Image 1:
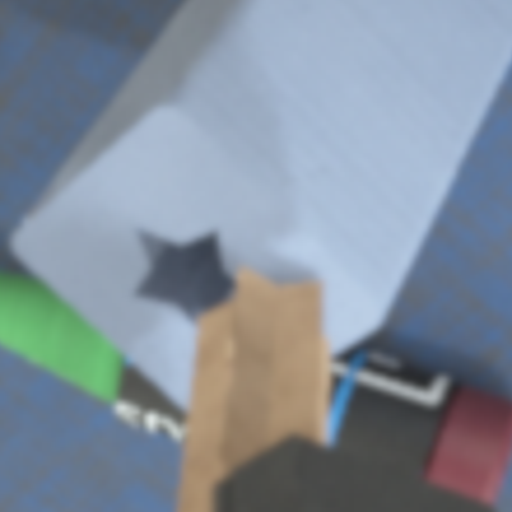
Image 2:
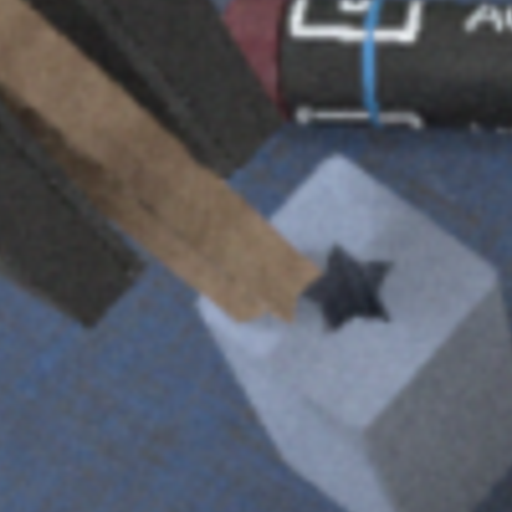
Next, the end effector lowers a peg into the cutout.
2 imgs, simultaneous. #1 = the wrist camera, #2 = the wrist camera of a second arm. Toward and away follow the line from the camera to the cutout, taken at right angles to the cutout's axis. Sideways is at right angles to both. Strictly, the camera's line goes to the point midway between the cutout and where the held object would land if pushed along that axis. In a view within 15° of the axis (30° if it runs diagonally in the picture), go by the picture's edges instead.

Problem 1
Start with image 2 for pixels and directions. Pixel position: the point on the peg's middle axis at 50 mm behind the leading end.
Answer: (25, 71)
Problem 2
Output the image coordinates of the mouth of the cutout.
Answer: (347, 289)
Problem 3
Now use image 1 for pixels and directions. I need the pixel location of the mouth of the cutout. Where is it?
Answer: (190, 279)
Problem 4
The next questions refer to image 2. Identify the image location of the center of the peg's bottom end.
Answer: (276, 287)
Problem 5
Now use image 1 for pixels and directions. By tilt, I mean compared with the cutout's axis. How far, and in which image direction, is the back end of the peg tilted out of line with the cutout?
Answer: 16.8° to the right
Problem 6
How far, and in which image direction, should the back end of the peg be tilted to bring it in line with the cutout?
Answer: 16.8° to the left
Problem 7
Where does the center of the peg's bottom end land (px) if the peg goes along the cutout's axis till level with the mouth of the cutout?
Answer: (276, 300)
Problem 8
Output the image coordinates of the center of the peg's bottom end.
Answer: (269, 312)
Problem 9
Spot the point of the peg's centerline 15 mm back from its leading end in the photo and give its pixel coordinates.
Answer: (260, 440)
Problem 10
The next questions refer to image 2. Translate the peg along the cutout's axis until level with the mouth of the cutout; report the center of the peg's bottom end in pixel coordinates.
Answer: (279, 293)
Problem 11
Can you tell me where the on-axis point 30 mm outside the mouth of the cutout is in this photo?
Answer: (298, 171)
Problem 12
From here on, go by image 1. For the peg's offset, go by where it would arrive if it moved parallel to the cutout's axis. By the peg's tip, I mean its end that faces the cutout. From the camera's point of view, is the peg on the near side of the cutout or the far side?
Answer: The near side.
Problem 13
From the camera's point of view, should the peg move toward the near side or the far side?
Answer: Toward the far side.
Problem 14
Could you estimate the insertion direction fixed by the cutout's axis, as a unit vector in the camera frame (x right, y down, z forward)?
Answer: [0.37, -0.69, 0.63]
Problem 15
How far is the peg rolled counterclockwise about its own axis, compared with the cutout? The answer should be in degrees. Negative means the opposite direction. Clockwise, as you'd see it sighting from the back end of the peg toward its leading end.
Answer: -25.3
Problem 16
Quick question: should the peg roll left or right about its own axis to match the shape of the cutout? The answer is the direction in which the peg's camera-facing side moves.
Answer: left
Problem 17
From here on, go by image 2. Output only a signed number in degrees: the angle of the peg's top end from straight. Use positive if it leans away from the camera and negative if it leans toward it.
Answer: 8.8
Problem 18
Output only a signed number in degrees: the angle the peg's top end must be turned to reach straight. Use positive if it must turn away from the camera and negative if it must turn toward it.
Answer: -8.8
